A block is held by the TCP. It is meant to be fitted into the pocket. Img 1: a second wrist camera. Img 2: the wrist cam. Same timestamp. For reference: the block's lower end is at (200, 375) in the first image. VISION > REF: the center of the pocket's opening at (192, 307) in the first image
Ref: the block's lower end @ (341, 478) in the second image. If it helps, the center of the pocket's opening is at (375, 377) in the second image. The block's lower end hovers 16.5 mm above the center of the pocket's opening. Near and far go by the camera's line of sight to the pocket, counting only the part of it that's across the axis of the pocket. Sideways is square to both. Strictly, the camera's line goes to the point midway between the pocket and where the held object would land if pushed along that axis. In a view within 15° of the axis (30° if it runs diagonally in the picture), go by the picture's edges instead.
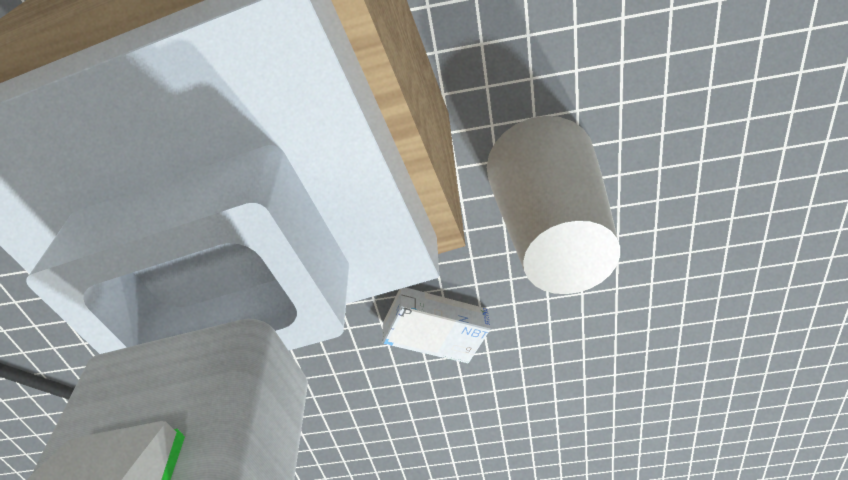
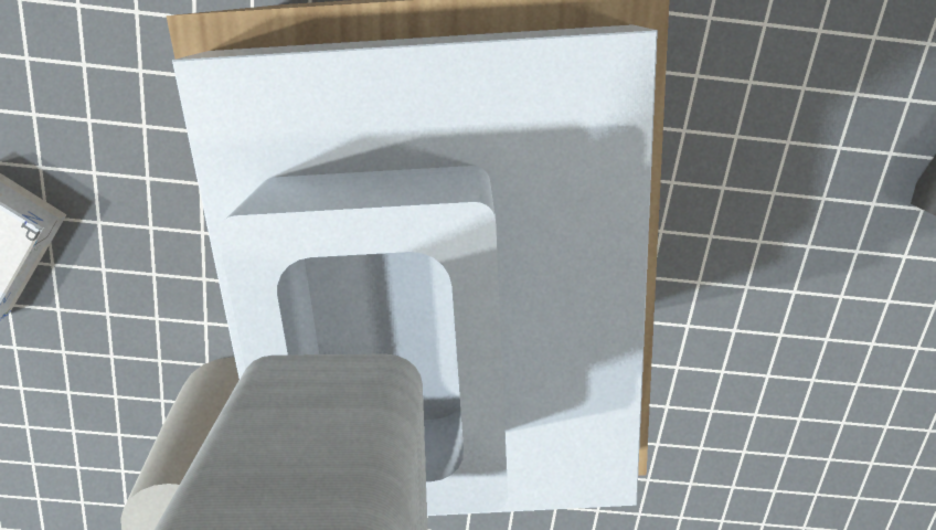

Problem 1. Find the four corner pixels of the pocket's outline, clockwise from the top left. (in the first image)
(71, 292), (246, 236), (306, 322), (146, 367)
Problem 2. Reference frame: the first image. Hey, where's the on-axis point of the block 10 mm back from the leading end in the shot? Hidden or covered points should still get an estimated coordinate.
(185, 421)
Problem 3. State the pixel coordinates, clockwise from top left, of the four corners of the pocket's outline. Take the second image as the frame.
(270, 259), (449, 249), (465, 479), (311, 487)
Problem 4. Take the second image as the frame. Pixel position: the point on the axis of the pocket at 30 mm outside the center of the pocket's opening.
(342, 524)
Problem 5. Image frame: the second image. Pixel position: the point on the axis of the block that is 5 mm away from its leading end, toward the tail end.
(334, 505)
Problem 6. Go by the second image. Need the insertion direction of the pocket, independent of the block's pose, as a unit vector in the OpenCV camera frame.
[-0.01, -0.37, 0.93]
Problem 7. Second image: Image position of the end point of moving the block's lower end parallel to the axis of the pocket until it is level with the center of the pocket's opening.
(359, 405)
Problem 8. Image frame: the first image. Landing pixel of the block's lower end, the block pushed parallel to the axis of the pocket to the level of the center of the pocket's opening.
(220, 311)
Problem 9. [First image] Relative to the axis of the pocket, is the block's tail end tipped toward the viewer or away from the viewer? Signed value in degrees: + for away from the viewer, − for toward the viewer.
0
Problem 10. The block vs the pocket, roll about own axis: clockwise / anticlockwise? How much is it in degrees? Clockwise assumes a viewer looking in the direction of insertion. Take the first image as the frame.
Clockwise, 3°
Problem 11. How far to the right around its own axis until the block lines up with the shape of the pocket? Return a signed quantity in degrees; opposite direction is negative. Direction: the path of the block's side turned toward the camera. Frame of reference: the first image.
-3
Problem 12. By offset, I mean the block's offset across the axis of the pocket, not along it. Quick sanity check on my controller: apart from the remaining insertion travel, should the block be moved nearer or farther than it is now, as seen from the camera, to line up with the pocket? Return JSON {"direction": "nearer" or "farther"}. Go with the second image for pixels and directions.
{"direction": "nearer"}
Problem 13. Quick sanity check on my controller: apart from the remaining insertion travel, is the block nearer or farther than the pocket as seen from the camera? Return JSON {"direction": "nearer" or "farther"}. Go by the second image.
{"direction": "farther"}
